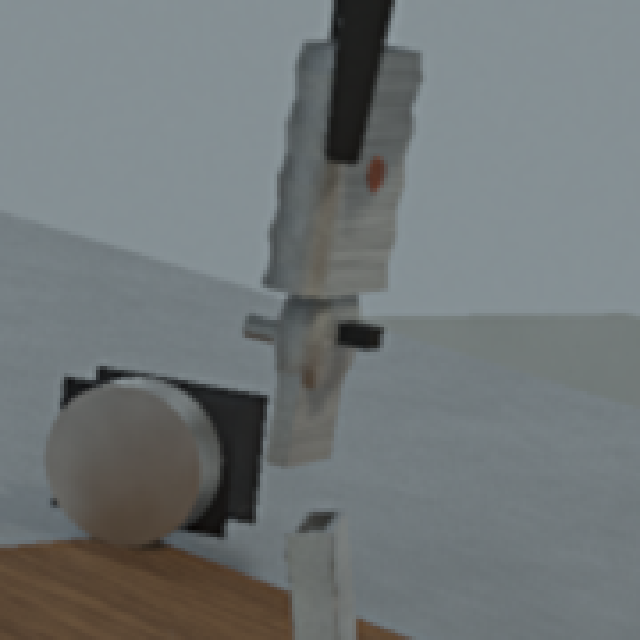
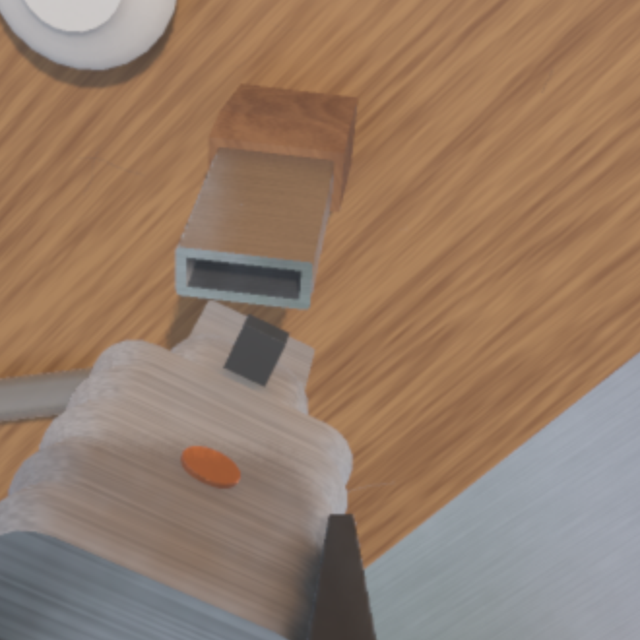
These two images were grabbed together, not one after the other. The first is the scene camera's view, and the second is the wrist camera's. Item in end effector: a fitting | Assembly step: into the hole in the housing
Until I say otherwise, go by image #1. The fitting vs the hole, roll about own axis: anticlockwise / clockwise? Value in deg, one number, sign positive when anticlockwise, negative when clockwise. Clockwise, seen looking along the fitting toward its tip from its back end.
-20
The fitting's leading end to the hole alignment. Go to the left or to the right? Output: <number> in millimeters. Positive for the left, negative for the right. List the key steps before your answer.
Tip at (297, 460), hole at (316, 522)
Gap along the axis ≈ 12.3 mm
Pushed straight in, it lands at (302, 527)
Its miss has a component of 14.0 px to the left
Scale that way ≈ 5.51 px/mm
Offset = 14.0 / 5.51 = 2.5 mm
Answer: -2.5
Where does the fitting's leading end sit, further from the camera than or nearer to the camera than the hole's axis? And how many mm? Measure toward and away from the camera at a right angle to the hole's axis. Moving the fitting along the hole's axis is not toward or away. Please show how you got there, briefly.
Image #1: tip at (297, 460), hole at (316, 522)
Image #2: tip at (256, 336), hole at (243, 278)
Let g be the gap along the axis, d the offset away from image #1's camera, and s the offset to the right in image #1
s ≈ -2.5 mm
In image #1 it looks 11.3 mm out along the axis: 0.98 g + 0.2 d = 11.3
In image #2 it looks 4.2 mm across the axis (right is positive): -0.93 d - 0.37 s = 4.2
Solving: g = 12.2 mm, d = -3.5 mm
Answer: 3.5 mm nearer
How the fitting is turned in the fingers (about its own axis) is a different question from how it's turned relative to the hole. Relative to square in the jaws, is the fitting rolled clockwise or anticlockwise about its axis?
Clockwise
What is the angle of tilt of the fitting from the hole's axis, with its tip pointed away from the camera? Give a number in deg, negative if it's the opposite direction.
2
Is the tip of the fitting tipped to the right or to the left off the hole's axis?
Left
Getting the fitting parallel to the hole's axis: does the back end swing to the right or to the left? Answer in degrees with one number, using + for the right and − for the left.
-13
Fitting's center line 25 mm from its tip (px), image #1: (319, 325)
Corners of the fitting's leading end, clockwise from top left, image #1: (266, 462), (308, 452), (328, 458), (286, 468)
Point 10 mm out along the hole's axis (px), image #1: (312, 468)
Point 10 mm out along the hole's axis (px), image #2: (233, 313)
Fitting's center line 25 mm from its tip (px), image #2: (230, 404)
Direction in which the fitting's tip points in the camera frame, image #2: [0.03, -0.39, 0.92]
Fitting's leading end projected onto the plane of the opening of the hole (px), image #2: (268, 292)
